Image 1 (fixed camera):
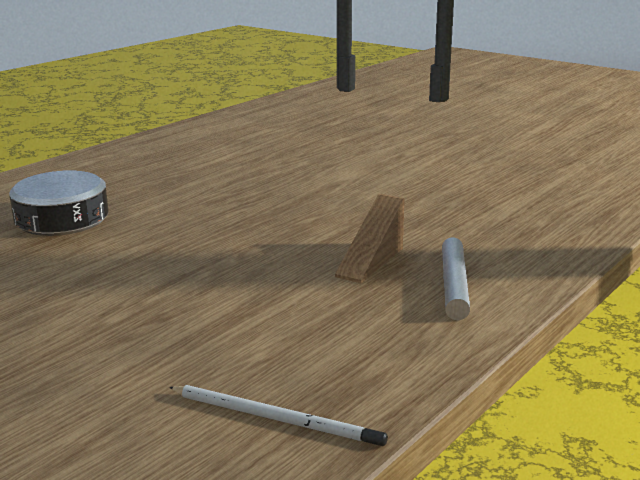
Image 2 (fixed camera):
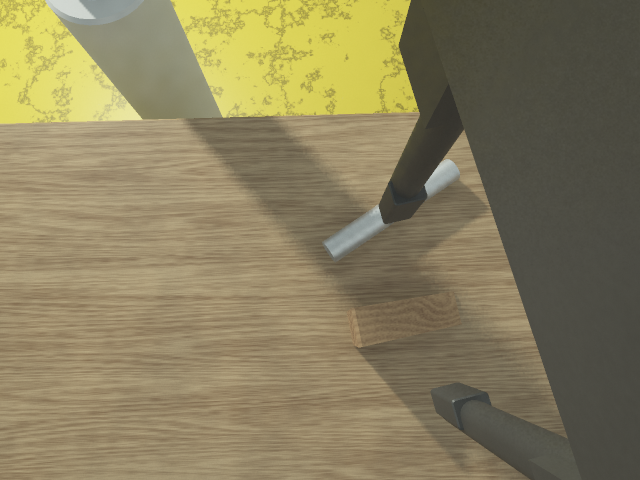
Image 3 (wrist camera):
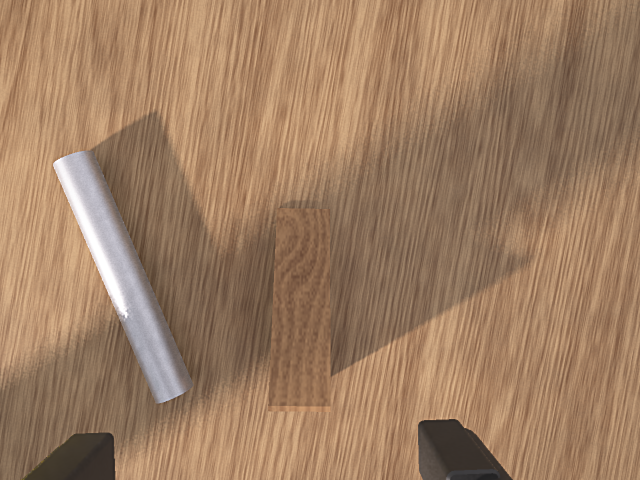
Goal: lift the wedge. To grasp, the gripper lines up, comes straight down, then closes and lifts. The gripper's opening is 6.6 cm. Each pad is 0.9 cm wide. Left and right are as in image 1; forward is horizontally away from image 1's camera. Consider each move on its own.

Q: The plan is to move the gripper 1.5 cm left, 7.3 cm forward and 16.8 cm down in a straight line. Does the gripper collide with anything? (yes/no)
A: yes

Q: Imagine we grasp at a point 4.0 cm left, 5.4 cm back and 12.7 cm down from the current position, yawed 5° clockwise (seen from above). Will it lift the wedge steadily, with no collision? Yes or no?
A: No

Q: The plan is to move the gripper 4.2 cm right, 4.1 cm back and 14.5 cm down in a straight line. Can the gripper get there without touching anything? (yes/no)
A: no

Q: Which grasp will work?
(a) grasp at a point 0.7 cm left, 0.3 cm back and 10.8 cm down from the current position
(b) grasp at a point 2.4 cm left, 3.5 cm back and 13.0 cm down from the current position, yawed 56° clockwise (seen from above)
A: (a)

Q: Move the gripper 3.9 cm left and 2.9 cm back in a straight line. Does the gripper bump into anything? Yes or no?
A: No

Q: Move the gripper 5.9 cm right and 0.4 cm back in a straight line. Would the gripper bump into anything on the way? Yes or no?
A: No
